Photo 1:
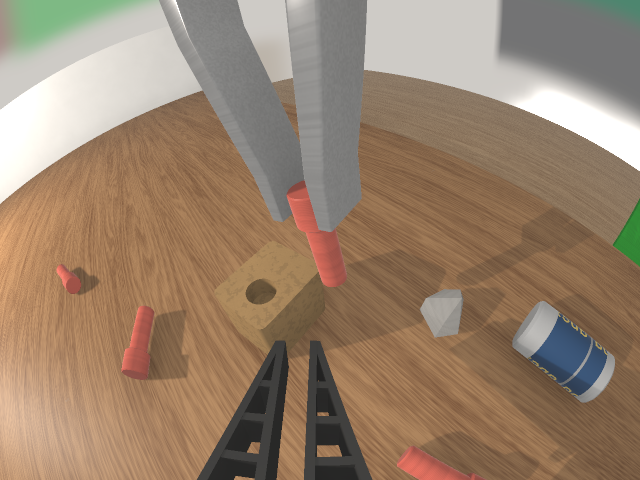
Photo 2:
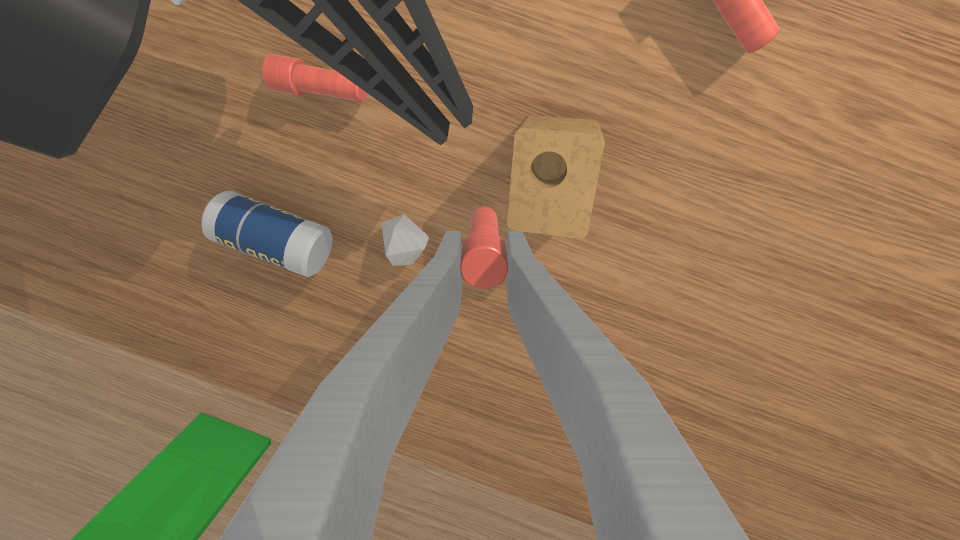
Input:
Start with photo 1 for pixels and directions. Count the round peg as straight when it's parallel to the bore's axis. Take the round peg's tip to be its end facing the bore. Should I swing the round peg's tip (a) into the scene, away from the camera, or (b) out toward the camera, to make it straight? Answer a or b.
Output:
a
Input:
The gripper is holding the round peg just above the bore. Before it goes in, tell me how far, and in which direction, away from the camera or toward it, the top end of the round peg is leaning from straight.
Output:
8 degrees, away from the camera
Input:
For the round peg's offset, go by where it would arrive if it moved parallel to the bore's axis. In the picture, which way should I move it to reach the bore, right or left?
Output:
left
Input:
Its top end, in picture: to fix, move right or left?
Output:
right
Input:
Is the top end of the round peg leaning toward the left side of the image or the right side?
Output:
Left side
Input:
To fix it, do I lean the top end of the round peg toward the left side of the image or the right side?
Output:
Right side
